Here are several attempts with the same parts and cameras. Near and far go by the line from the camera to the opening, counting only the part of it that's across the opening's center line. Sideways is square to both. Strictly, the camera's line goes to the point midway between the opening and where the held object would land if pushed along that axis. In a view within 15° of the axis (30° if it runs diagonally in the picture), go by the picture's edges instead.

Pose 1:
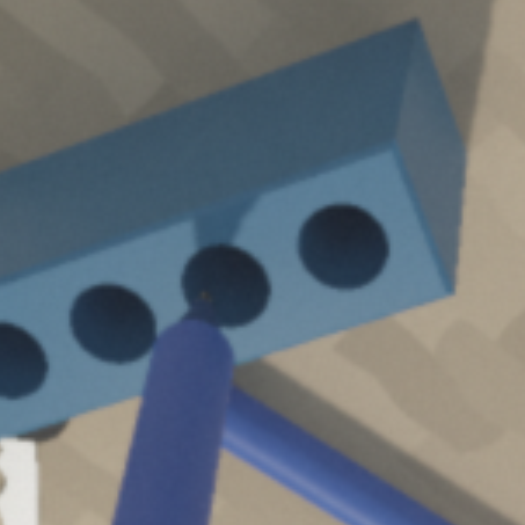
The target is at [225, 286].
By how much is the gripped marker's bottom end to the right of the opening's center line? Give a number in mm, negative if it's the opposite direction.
-2.3

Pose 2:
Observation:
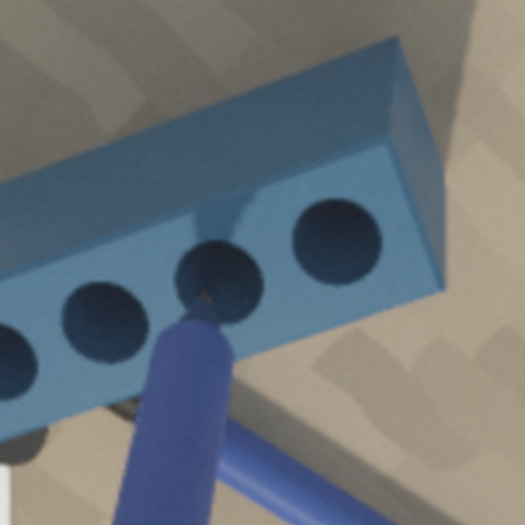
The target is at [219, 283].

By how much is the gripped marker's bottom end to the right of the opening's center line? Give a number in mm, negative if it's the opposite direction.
-1.4

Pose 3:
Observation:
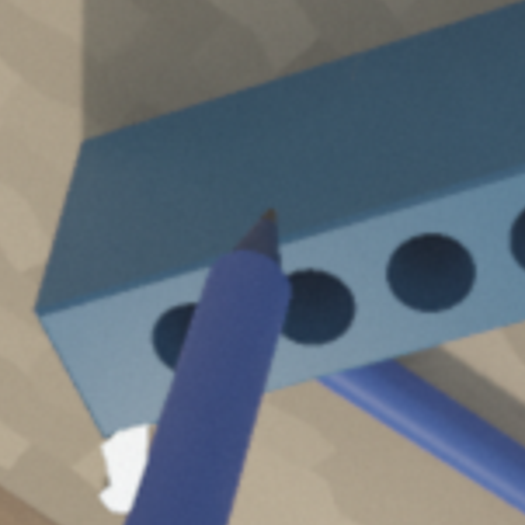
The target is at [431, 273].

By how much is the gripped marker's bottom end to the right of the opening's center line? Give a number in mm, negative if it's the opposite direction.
-22.7

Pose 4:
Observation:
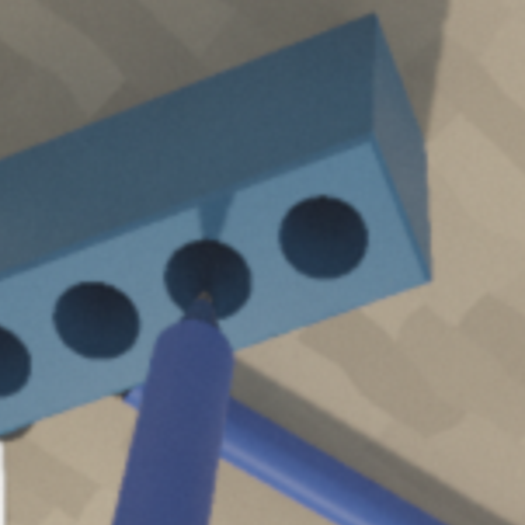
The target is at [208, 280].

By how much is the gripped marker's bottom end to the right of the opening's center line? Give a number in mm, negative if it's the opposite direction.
0.0

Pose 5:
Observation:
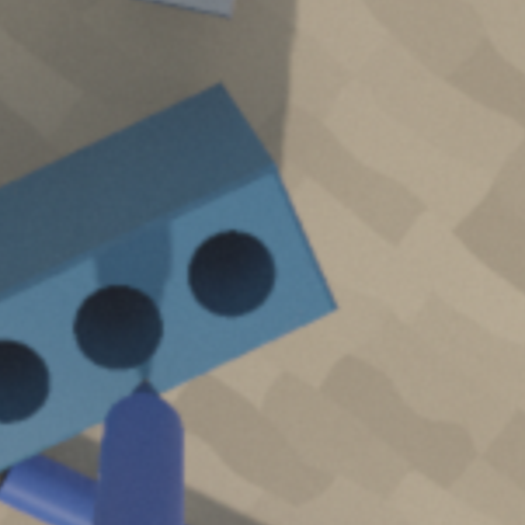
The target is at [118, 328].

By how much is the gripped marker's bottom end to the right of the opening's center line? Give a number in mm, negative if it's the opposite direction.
1.7

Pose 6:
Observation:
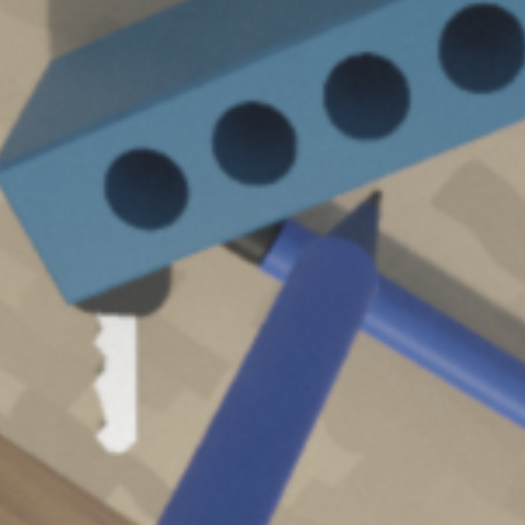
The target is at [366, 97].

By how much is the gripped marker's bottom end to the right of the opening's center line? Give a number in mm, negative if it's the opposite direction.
2.3

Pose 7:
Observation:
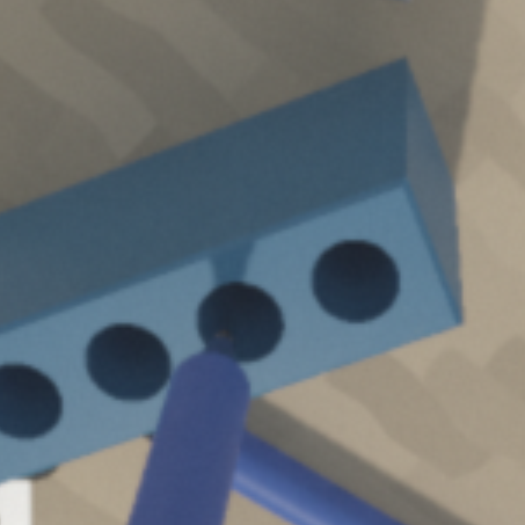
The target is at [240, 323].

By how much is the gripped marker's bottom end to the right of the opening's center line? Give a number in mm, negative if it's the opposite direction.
-1.9

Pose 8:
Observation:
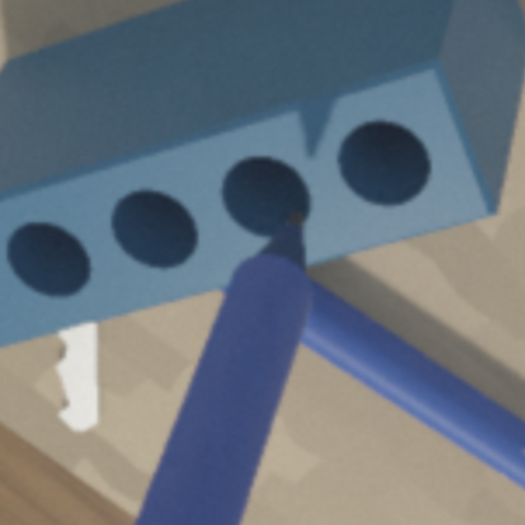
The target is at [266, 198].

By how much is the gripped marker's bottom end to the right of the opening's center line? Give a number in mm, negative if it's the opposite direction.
5.1
